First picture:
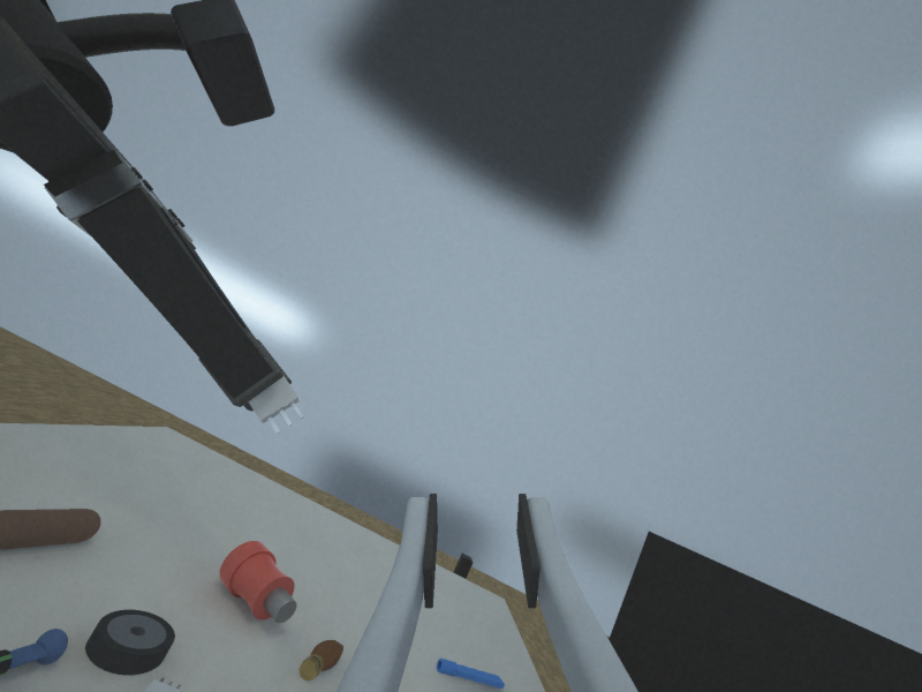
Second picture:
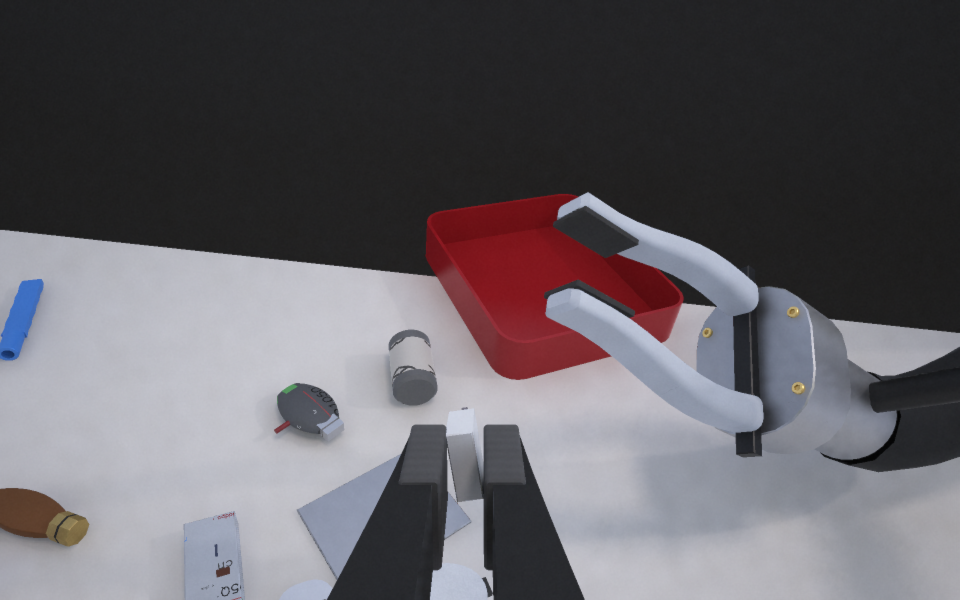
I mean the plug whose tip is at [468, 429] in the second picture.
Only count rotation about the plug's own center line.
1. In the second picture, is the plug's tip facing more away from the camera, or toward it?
away
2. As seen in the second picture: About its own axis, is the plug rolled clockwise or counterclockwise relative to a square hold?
counterclockwise
